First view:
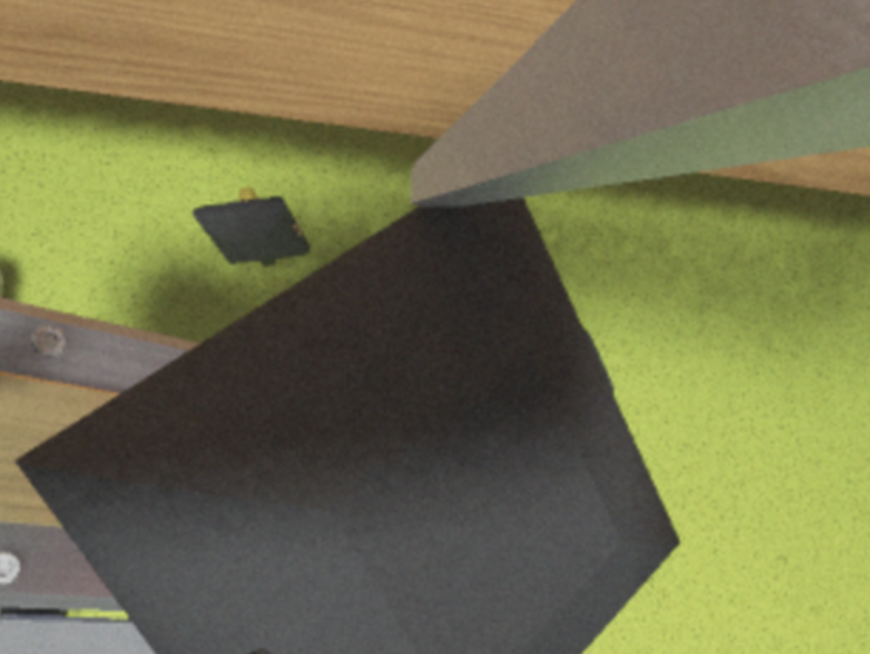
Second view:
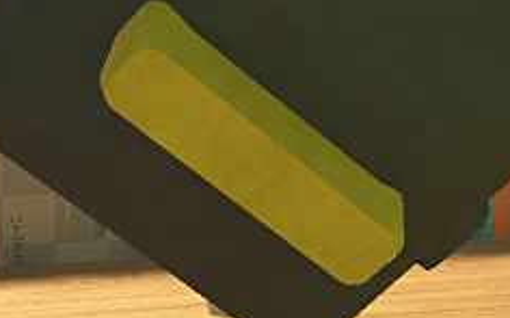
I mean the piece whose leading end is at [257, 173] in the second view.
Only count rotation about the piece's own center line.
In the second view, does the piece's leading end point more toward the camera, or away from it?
Toward
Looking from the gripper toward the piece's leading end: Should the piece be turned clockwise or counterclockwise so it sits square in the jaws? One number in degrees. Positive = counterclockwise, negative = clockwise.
-32
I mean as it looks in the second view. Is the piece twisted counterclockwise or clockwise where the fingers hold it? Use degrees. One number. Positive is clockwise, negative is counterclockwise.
32
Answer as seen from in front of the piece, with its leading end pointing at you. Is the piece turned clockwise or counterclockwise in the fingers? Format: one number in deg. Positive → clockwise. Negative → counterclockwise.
32
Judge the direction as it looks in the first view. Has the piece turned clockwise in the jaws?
No
